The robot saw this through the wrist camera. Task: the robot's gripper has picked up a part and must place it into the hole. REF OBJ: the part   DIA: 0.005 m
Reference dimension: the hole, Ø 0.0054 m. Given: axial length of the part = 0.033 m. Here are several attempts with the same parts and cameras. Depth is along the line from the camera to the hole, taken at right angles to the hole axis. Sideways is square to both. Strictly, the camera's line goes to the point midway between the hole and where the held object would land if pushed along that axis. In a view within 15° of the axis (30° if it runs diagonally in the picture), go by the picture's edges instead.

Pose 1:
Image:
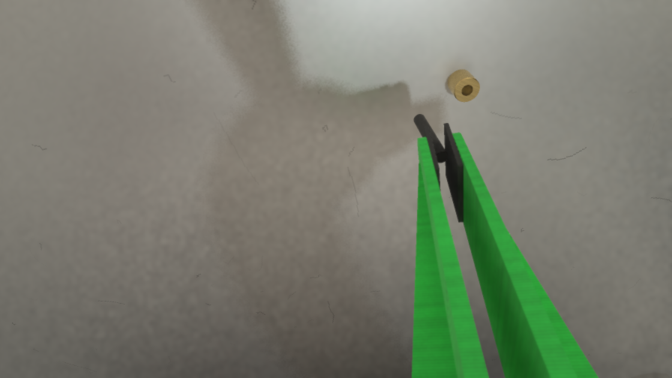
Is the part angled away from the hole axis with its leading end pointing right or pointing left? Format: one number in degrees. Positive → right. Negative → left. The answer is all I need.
-3
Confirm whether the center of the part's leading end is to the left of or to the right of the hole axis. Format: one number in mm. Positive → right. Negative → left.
-25.9
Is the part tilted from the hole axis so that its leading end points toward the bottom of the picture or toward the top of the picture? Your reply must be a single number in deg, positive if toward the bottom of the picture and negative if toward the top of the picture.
0

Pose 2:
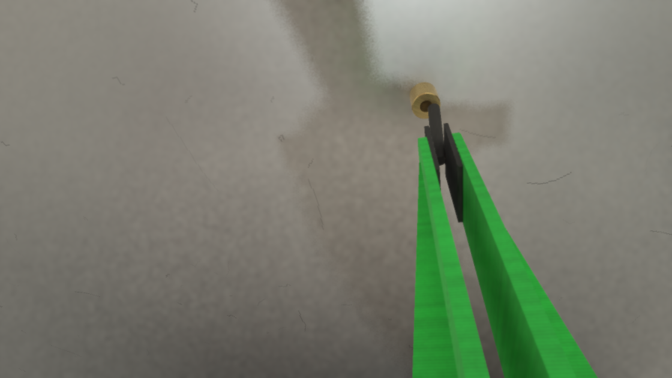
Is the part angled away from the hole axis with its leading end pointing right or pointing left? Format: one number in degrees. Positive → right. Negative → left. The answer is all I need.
6
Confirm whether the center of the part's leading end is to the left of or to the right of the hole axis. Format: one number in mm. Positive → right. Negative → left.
2.8
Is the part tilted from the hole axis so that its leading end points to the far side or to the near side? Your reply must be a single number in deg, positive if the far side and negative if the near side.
-9

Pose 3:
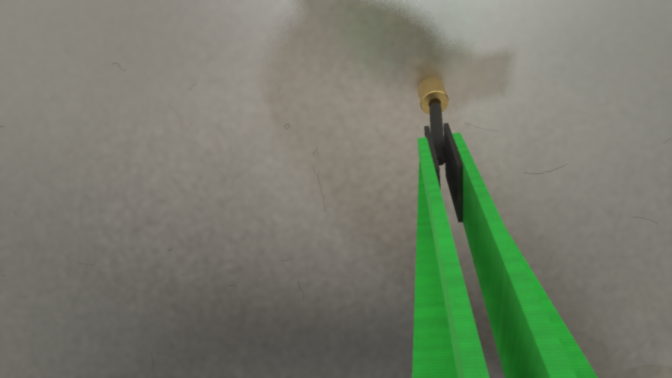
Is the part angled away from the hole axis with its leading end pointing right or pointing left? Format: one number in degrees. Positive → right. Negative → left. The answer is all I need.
6
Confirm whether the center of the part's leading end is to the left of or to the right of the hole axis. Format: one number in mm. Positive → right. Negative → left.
-0.2
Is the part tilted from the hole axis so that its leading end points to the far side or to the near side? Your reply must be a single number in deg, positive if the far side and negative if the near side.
-2

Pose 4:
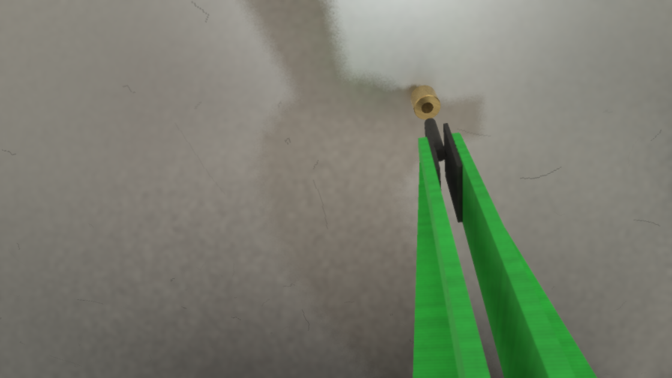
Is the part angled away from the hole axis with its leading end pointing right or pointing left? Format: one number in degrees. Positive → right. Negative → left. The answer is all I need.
2
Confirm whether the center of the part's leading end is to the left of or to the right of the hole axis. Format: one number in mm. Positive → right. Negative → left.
-1.3
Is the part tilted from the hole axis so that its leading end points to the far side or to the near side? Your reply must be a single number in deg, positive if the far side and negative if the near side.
7
